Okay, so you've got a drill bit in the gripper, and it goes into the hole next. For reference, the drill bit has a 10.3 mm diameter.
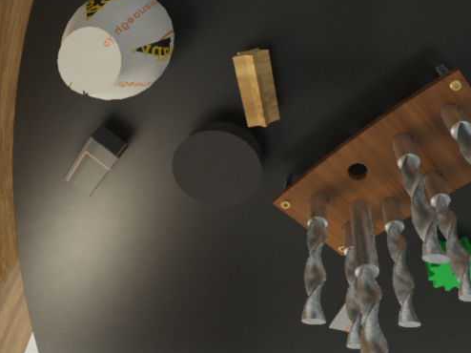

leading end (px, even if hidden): (359, 205)
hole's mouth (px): (358, 171)
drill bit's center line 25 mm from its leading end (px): (363, 236)
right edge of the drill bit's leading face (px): (367, 205)
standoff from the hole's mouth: 16 mm
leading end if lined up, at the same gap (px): (359, 188)
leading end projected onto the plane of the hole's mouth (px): (357, 188)
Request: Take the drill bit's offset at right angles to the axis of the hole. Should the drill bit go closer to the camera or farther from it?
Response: Closer
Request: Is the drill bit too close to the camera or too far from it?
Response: Too far
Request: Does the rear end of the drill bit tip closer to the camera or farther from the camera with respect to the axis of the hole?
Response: closer
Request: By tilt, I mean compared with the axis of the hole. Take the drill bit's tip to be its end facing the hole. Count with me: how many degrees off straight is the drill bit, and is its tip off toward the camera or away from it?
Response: 2 degrees, away from the camera.
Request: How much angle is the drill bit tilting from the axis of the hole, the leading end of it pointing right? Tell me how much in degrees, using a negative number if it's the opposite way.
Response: -1
